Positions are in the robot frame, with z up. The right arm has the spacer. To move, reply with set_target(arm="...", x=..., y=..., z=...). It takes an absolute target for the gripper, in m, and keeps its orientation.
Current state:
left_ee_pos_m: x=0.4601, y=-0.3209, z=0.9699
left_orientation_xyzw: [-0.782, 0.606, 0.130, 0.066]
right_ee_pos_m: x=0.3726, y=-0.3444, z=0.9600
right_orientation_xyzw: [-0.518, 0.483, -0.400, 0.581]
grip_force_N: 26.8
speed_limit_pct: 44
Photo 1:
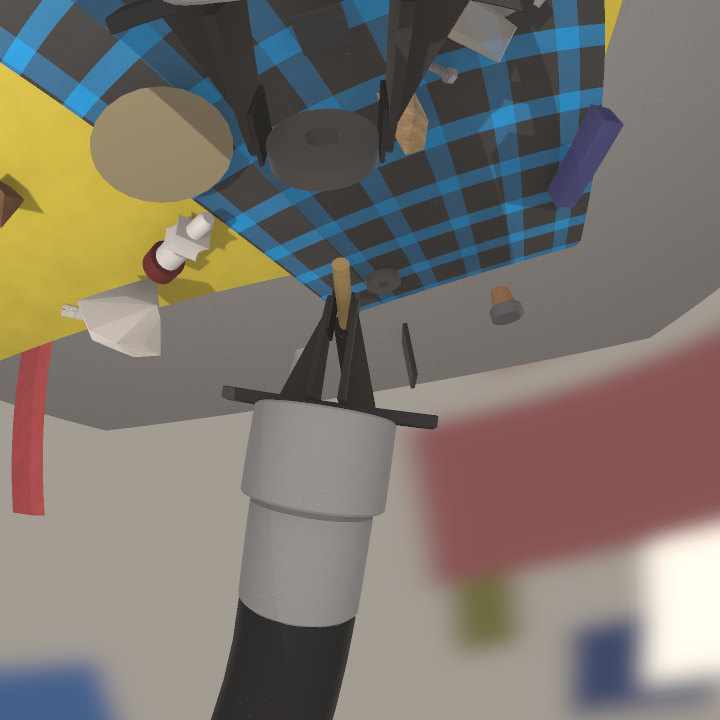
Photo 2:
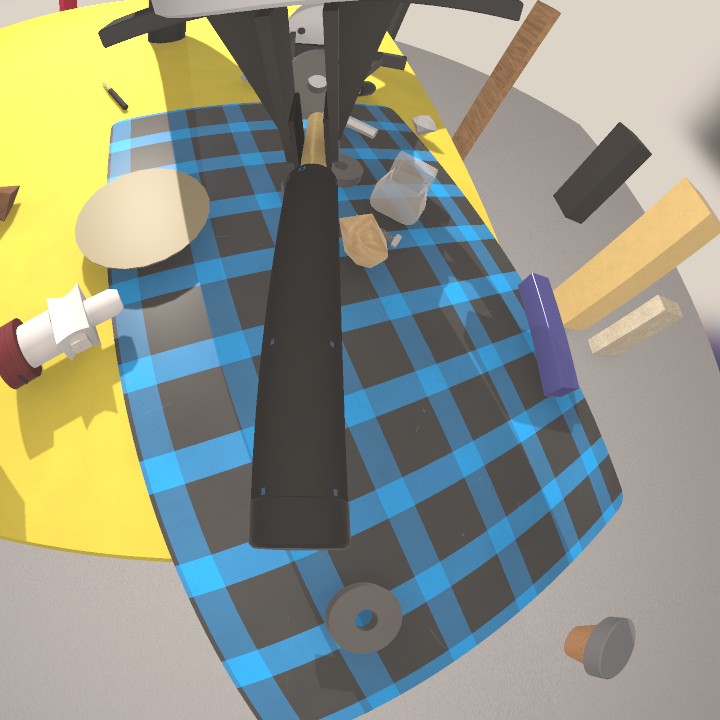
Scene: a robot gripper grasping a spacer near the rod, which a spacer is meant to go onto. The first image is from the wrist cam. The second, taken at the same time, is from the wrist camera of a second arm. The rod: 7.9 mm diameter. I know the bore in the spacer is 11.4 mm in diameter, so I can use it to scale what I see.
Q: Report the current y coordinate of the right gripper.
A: -0.3444

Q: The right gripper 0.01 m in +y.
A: set_target(arm="right", x=0.3726, y=-0.3344, z=0.9600)
